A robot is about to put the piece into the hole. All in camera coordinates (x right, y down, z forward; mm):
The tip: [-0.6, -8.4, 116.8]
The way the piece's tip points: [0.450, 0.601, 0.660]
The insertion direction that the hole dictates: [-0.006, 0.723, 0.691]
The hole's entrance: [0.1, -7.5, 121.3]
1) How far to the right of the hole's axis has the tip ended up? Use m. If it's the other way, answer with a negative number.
-0.0007
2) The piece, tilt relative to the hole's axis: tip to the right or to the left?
right
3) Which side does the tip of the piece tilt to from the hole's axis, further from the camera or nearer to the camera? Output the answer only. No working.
further
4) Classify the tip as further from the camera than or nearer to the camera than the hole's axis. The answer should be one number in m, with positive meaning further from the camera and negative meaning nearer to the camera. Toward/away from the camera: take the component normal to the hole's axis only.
-0.0026
